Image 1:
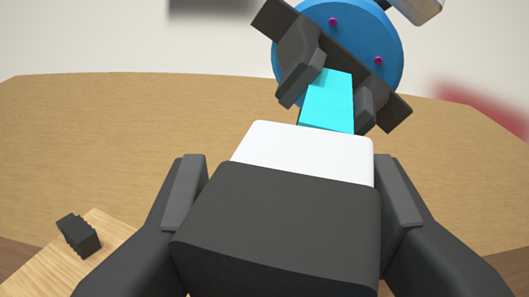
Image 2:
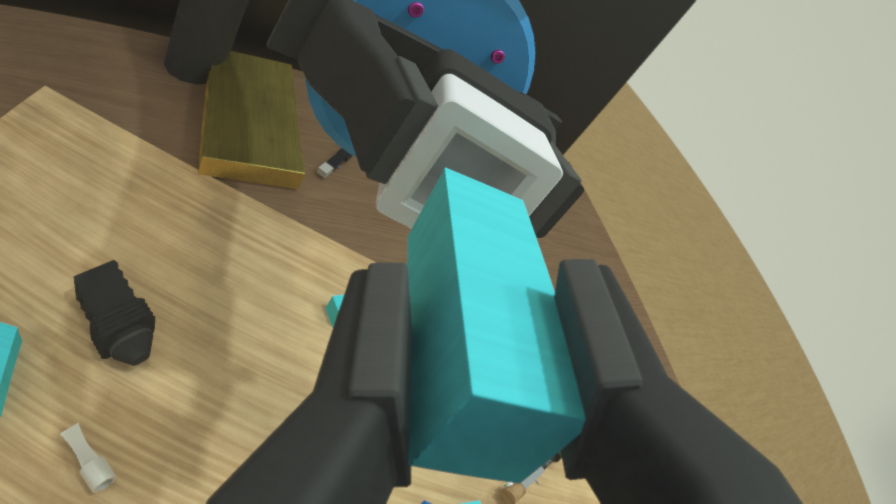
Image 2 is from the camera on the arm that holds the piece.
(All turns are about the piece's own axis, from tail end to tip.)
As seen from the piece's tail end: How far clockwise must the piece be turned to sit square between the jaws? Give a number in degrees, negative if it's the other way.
-26.9
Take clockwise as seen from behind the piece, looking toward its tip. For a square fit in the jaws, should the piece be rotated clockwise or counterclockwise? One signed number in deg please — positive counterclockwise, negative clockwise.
26.9
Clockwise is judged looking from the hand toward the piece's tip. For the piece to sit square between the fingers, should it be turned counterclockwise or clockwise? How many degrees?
26.9° counterclockwise
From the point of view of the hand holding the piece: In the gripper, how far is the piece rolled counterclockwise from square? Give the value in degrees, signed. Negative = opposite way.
-26.9
